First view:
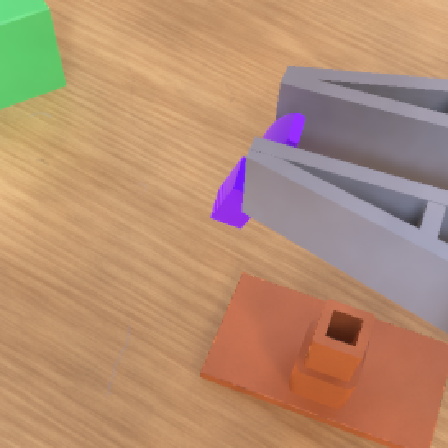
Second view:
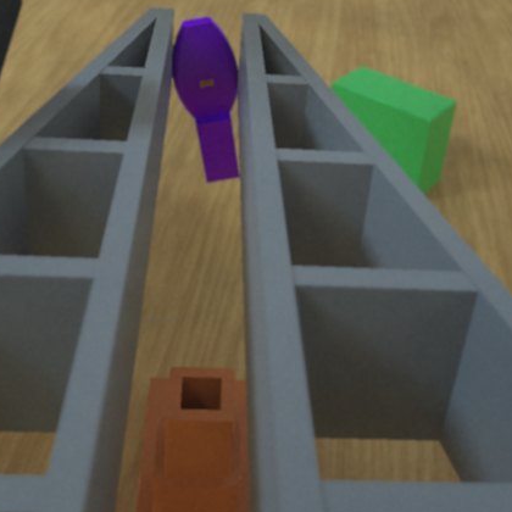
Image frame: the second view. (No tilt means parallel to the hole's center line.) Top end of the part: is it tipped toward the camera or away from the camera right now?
toward
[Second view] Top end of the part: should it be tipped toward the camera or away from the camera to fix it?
away
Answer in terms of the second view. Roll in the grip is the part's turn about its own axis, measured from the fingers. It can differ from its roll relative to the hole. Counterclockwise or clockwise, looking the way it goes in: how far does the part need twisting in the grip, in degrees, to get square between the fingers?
clockwise, 9 degrees
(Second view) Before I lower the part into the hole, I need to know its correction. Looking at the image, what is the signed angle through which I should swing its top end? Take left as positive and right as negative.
-9°
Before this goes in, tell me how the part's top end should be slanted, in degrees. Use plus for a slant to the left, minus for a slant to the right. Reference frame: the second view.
-9°
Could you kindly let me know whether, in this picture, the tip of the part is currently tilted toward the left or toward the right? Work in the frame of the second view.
The tip is tilted toward the right.
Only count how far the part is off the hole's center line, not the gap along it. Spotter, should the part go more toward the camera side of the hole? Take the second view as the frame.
Yes
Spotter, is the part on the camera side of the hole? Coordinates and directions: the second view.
No
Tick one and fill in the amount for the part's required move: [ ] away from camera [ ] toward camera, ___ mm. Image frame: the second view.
Toward camera, 31.0 mm
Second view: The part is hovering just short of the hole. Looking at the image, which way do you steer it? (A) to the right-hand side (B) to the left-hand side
B
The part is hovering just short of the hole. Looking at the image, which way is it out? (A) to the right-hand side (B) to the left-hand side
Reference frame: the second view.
A
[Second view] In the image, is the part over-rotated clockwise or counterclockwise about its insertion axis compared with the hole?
counterclockwise
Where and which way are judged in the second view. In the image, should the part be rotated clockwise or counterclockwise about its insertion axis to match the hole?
clockwise
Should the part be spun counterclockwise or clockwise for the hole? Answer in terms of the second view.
Clockwise
